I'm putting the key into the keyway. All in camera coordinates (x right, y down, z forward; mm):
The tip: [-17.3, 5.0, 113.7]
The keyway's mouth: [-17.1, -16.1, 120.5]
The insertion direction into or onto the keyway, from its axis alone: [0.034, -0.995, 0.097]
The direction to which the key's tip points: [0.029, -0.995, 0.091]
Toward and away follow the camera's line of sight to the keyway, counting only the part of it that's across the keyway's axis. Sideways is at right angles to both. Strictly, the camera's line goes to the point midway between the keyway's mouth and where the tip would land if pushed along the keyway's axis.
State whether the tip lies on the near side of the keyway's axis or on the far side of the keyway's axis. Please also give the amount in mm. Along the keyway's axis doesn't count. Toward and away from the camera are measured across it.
Near side, 4.8 mm

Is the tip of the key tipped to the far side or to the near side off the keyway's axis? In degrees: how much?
0 degrees

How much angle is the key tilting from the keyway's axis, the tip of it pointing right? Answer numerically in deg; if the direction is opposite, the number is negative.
0
